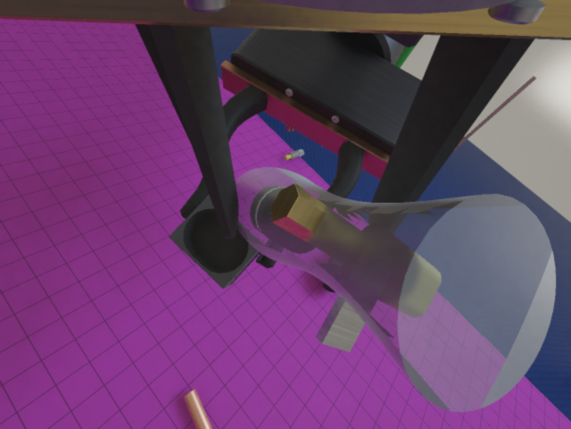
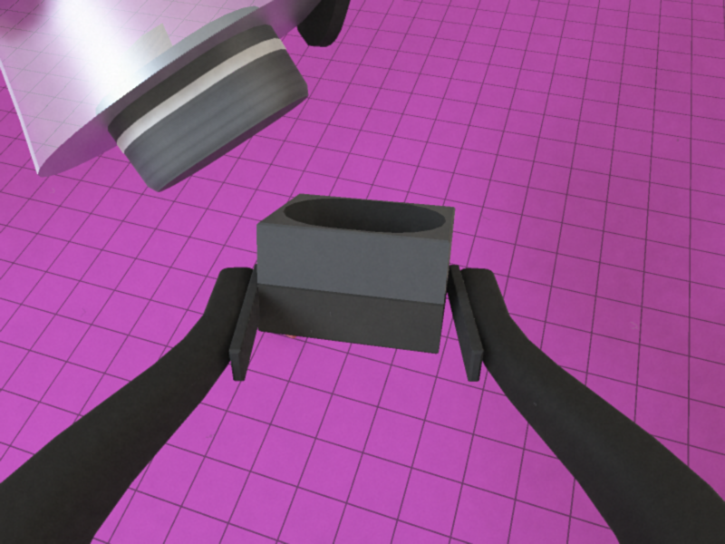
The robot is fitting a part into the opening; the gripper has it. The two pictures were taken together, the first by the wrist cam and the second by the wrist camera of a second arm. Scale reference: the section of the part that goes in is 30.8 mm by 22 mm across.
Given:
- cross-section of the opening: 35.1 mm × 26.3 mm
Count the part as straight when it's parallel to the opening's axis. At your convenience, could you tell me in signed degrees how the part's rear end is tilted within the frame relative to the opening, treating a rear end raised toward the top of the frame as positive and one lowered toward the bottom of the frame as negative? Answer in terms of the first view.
-20°
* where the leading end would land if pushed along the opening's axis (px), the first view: (280,220)
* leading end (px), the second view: (233,144)
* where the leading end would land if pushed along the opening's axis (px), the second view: (236,243)
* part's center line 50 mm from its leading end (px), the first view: (360,252)
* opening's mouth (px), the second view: (364,213)
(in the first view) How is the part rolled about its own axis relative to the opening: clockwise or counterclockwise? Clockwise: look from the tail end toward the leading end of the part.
counterclockwise
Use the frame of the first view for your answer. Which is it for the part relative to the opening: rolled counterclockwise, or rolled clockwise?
counterclockwise
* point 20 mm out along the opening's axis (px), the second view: (368,118)
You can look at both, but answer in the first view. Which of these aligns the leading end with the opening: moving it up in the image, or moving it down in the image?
down
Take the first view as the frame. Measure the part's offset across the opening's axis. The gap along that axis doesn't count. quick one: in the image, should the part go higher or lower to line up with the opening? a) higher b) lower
b
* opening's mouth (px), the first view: (215,240)
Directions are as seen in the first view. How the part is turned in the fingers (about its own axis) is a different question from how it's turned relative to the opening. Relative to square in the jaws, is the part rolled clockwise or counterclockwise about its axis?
clockwise
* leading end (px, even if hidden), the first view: (280,215)
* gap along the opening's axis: 17.1 mm
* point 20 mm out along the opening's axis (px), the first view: (204,237)
